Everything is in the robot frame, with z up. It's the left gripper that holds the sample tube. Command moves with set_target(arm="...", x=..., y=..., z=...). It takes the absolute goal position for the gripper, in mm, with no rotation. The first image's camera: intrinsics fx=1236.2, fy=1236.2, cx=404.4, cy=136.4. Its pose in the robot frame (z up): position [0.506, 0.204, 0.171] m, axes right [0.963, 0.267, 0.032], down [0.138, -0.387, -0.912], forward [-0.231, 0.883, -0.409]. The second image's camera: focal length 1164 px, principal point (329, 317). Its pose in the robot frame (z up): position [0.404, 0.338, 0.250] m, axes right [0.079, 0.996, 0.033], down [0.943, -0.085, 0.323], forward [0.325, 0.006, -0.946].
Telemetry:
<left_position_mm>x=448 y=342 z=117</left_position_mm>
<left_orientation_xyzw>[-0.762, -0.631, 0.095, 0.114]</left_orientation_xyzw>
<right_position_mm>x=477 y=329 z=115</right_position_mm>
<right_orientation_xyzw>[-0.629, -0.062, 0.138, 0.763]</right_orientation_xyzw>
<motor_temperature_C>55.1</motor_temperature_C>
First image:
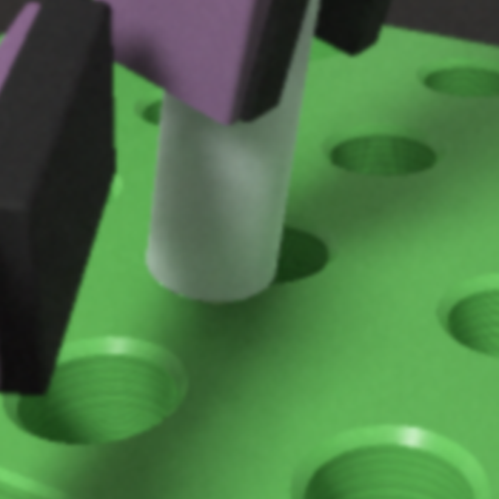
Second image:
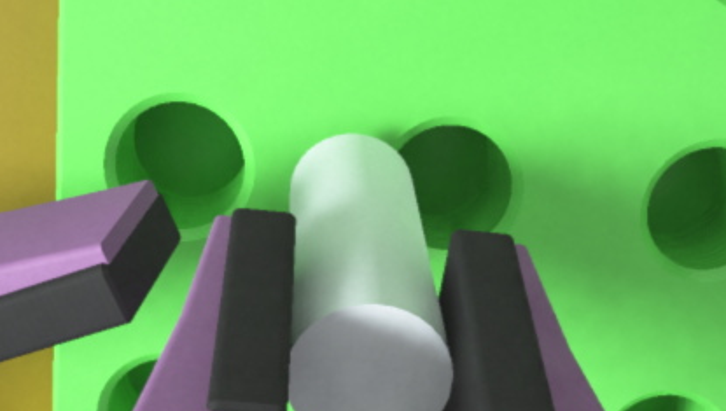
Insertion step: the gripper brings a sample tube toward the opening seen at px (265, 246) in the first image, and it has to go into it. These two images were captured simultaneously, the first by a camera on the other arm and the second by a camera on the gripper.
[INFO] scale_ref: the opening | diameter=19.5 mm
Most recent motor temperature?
55.1 C
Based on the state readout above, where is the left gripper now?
x=448 y=342 z=117
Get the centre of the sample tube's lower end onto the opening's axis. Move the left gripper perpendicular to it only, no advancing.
set_target(arm="left", x=450, y=357, z=117)
